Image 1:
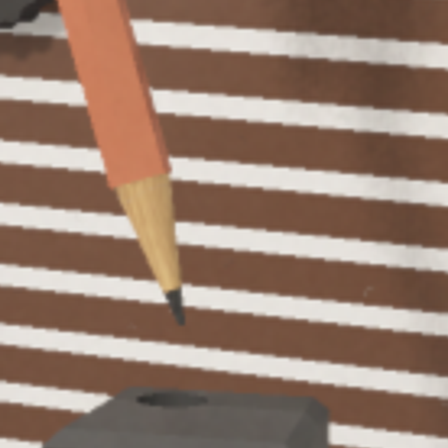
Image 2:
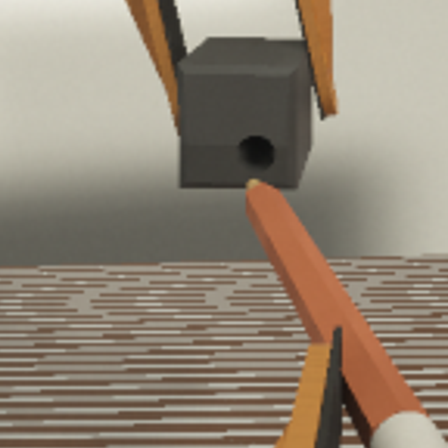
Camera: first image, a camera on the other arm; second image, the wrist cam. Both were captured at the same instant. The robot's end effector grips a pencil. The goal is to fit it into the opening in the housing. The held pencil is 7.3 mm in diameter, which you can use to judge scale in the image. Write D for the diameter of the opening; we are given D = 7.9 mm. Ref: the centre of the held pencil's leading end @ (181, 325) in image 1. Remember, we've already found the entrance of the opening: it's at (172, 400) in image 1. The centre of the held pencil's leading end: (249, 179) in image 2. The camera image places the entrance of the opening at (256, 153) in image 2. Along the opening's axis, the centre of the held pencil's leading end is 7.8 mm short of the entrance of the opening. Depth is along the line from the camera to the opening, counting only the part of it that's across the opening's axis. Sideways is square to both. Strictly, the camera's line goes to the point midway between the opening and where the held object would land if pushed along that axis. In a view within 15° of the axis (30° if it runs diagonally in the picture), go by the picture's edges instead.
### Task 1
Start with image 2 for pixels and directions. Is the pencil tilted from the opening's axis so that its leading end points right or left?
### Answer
Left
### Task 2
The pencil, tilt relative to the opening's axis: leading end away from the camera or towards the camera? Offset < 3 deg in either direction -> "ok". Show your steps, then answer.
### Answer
Leading end at (249, 179)
50 mm back along its center line: (295, 257)
If it were straight, that would be at (202, 273)
The difference has a component of 49.7 px towards the camera
At about 6.15 px/mm, that's 49.7 / 6.15 = 8.1 mm
Its back end leans asin(8.1 / 50) = 9° that way, so its leading end points away from the camera
So: Away
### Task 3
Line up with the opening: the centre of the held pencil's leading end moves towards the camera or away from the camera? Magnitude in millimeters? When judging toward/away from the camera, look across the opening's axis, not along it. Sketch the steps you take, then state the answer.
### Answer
Image 2: leading end at (249, 179), opening at (256, 153)
Image 1: leading end at (181, 325), opening at (172, 400)
Let g be the gap along the axis, d the offset away from image 2's camera, and s the offset to the right in image 2
s ≈ 1.2 mm
In image 2 it looks 5.0 mm out along the axis: 0.3 g + 0.95 d - 0.01 s = 5.0
In image 1 it looks 8.3 mm out along the axis: 0.98 g + 0.15 d + 0.12 s = 8.3
Solving: g = 7.9 mm, d = 2.8 mm
So: Towards, 2.8 mm
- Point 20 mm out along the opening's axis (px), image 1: (175, 215)
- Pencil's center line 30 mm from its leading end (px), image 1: (108, 59)
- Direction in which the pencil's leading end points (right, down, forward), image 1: [0.26, 0.96, 0.08]
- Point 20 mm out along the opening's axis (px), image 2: (241, 182)
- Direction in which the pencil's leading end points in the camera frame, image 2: [-0.28, -0.13, 0.95]
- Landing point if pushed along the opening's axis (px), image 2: (255, 168)
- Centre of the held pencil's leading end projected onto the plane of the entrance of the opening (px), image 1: (180, 394)
